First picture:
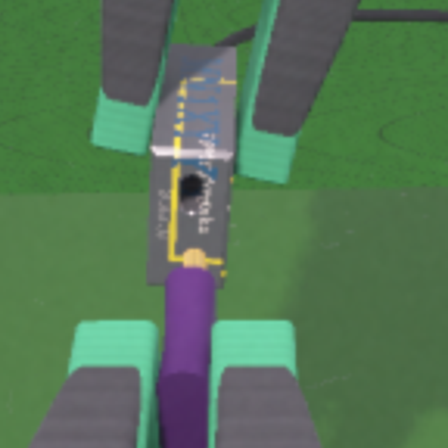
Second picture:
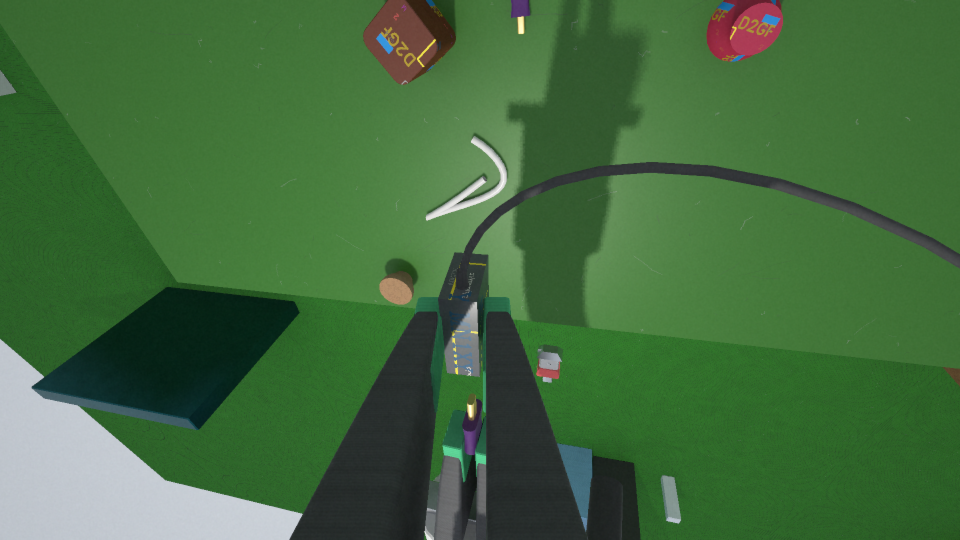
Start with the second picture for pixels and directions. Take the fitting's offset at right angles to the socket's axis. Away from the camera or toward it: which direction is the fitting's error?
Toward the camera.
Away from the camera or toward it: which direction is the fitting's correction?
Away from the camera.
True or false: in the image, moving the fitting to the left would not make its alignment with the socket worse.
True
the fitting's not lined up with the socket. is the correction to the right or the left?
to the left
